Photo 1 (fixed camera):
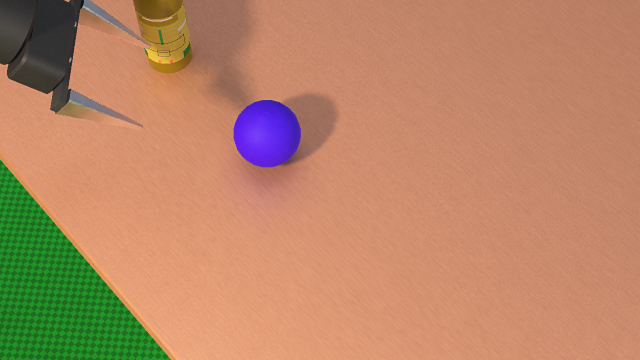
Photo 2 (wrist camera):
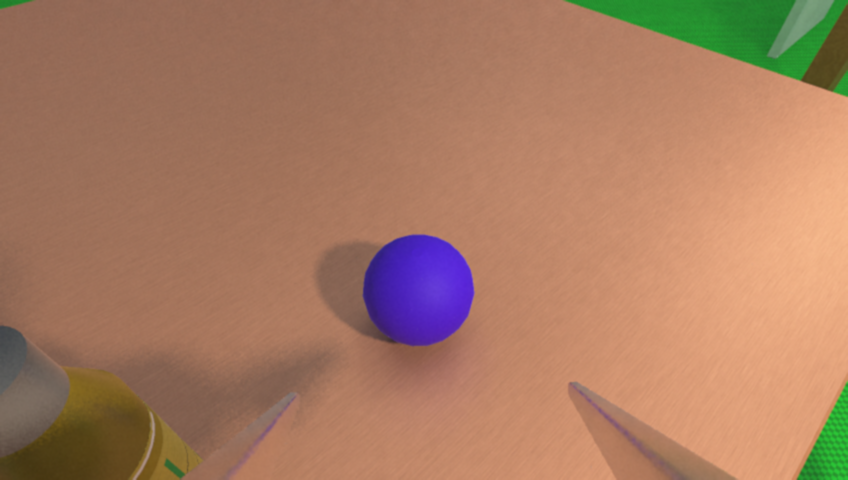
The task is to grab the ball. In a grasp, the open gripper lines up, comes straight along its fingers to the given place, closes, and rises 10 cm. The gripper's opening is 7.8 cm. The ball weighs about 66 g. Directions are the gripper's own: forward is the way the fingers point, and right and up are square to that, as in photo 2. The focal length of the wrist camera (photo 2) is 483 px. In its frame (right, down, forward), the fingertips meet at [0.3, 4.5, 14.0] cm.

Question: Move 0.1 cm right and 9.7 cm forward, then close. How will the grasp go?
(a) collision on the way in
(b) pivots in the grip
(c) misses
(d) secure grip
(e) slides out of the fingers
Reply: e

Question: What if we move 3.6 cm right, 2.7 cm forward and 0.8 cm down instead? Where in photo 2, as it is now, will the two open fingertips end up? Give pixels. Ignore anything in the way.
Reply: [421, 380] and [644, 371]

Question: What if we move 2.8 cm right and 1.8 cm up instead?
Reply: [394, 334] and [665, 324]

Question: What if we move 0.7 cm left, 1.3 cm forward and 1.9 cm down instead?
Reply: [291, 438] and [532, 428]

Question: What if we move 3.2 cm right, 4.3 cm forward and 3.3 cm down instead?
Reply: [414, 425] and [614, 417]

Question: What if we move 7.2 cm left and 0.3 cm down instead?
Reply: [49, 417] and [321, 407]

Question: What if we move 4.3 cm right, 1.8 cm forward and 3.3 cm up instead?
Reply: [441, 268] and [684, 259]

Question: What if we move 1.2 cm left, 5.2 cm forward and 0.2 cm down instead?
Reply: [299, 346] and [496, 338]
